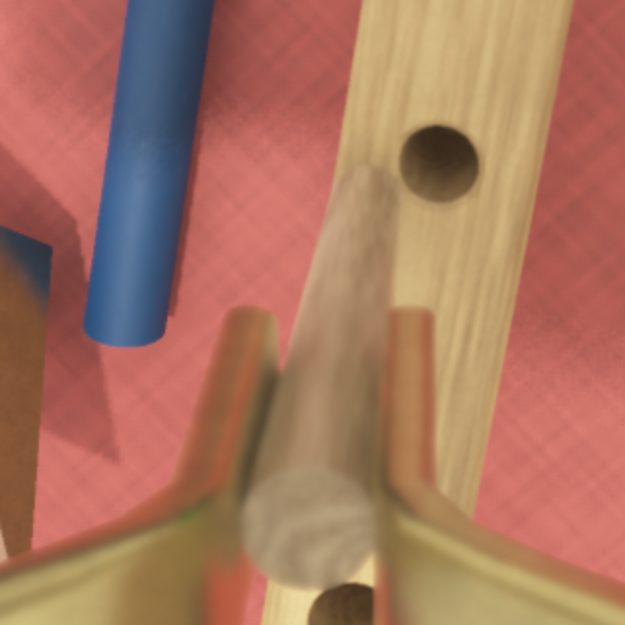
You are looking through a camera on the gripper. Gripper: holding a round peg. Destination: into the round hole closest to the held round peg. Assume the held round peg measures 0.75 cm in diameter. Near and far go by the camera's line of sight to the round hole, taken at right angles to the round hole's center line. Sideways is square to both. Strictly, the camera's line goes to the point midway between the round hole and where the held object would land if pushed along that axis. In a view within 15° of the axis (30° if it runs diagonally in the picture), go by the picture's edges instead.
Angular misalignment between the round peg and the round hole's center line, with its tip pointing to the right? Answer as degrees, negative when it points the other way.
-6

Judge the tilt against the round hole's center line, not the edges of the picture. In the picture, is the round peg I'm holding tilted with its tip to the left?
Yes

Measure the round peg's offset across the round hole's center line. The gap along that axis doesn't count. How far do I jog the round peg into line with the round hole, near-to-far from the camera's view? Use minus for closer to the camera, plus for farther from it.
-6.1 mm

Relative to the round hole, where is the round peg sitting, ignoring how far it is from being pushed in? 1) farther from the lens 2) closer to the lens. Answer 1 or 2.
1

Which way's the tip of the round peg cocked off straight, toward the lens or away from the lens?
Away

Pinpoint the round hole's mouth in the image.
(438, 166)

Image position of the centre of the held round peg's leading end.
(366, 198)

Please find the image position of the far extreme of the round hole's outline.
(421, 201)

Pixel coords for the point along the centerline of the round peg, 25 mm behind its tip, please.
(348, 300)

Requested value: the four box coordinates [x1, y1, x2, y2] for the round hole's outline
[397, 126, 478, 205]

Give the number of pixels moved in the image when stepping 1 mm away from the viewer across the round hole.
9.2

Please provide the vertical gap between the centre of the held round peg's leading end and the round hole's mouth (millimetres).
1.2

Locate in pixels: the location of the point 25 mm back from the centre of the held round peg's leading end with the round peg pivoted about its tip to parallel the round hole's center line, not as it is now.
(312, 300)

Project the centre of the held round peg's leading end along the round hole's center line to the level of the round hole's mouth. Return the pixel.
(369, 194)

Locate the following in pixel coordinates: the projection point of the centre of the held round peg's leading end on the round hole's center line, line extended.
(436, 170)

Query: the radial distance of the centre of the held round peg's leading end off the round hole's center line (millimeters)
8.1
